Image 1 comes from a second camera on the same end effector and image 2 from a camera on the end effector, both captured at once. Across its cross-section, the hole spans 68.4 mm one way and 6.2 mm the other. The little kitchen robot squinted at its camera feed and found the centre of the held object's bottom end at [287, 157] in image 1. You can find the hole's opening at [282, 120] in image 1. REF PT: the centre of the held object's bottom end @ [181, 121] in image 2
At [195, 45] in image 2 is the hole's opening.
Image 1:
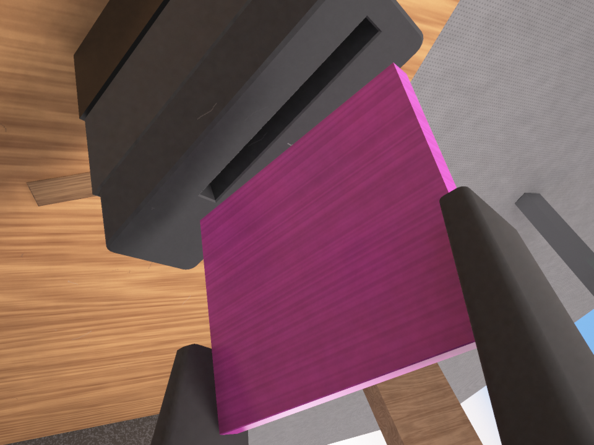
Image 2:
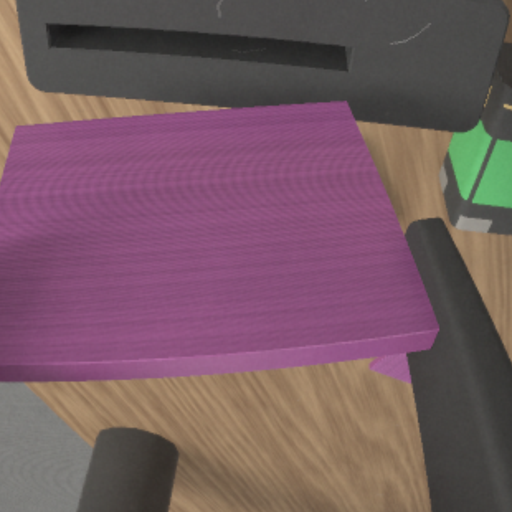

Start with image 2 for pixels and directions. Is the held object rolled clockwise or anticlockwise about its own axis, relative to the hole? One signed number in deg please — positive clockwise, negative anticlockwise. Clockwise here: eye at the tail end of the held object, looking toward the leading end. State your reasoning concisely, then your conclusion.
Across its leading end, its midline runs from [18, 135] to [345, 110]
Matched to the hole, that would run from [16, 126] to [343, 118]
So it's rolled about 4° anticlockwise
So: -4
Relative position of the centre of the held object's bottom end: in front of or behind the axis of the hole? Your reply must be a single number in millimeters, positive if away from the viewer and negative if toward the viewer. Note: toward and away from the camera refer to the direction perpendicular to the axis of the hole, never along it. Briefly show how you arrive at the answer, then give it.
Image 2: leading end at [181, 121], hole at [195, 45]
Image 1: leading end at [287, 157], hole at [282, 120]
Let g be the gap along the axis, d the offset away from image 2's camera, and s the offset to the right in image 2
s ≈ 1.6 mm
In image 2 it looks 15.4 mm out along the axis: 0.48 g + 0.87 d - 0.01 s = 15.4
In image 1 it looks 8.4 mm out along the axis: 0.67 g - 0.73 d + 0.13 s = 8.4
Solving: g = 19.7 mm, d = 6.9 mm
So: 6.9
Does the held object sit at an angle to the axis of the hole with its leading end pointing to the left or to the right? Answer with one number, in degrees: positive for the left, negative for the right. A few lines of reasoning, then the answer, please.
Leading end at [181, 121]
50 mm back along its center line: [196, 329]
If it were straight, that would be at [124, 324]
The difference has a component of 70.5 px to the right
At about 7.08 px/mm, that's 70.5 / 7.08 = 10.0 mm
Its tail end leans asin(10.0 / 50) = 12° that way, so its leading end points to the left
So: 12
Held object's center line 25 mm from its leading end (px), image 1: [307, 246]
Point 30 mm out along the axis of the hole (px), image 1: [320, 196]
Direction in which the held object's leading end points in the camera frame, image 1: [-0.18, -0.85, 0.50]
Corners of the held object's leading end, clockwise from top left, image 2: [16, 125], [346, 100], [343, 120], [21, 144]
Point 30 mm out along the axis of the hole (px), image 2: [172, 123]
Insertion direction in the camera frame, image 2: [0.18, -0.62, 0.76]
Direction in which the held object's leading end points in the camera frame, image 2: [-0.02, -0.64, 0.77]
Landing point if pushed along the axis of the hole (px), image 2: [195, 72]
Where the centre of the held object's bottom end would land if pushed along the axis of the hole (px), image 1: [264, 109]
